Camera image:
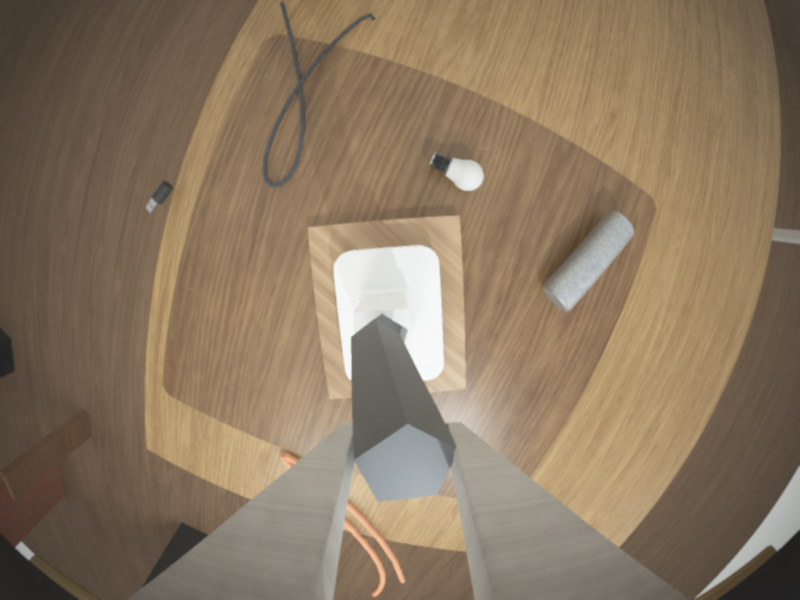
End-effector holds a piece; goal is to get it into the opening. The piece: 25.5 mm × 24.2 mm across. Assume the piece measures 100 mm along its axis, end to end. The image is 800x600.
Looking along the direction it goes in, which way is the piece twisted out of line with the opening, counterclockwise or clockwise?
It's twisted 3.5° clockwise out of line.

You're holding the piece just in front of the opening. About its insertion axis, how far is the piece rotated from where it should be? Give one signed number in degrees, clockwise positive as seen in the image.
+3.5°

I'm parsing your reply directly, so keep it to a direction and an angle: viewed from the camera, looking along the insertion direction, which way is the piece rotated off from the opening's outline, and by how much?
clockwise 3.5°

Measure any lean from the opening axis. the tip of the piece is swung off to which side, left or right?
left

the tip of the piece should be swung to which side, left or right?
right

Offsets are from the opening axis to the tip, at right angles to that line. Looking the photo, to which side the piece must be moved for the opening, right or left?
Right
